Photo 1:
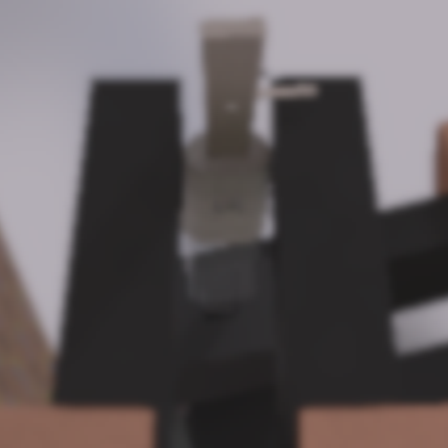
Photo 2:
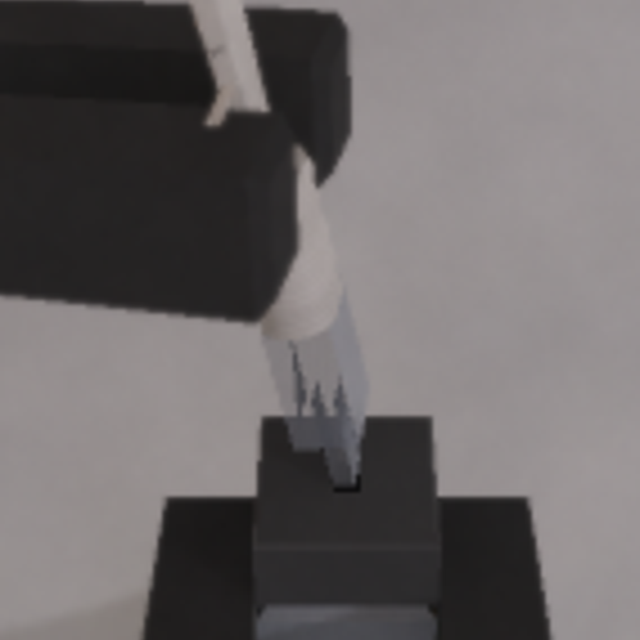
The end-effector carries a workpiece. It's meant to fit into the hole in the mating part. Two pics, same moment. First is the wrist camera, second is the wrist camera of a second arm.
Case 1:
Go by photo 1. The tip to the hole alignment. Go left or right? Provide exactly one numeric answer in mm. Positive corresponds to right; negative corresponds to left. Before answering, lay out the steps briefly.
Tip at (219, 307), hole at (220, 309)
Gap along the axis ≈ 0.3 mm
Pushed straight in, it lands at (219, 309)
Its miss has a component of 1.0 px left
Scale that way ≈ 8.45 px/mm
Offset = 1.0 / 8.45 = 0.1 mm
Answer: 0.1
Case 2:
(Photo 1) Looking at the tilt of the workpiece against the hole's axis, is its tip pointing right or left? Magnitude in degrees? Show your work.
Tip at (219, 307)
30 mm back along its center line: (227, 150)
If it were straight, that would be at (217, 110)
The difference has a component of 9.6 px right
At about 9.84 px/mm, that's 9.6 / 9.84 = 1.0 mm
Its back end leans asin(1.0 / 30) = 2° that way, so its tip points left
Answer: left, 2°
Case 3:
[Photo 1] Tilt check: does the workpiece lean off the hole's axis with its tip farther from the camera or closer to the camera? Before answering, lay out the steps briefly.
Tip at (219, 307)
30 mm back along its center line: (227, 150)
If it were straight, that would be at (217, 110)
The difference has a component of 35.8 px closer to the camera
At about 6.28 px/mm, that's 35.8 / 6.28 = 5.7 mm
Its back end leans asin(5.7 / 30) = 11° that way, so its tip points farther from the camera
Answer: farther
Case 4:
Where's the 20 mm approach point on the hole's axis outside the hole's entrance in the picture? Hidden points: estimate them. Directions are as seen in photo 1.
(219, 184)
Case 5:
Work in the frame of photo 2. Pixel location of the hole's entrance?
(346, 476)
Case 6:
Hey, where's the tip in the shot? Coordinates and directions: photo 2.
(347, 472)
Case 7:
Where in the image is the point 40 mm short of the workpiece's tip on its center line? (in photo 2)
(230, 49)
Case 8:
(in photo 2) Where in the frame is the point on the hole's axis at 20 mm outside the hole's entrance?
(345, 282)
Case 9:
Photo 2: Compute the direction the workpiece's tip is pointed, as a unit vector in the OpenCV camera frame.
[0.25, 0.75, 0.61]
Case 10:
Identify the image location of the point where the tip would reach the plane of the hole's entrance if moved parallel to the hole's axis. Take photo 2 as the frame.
(347, 475)
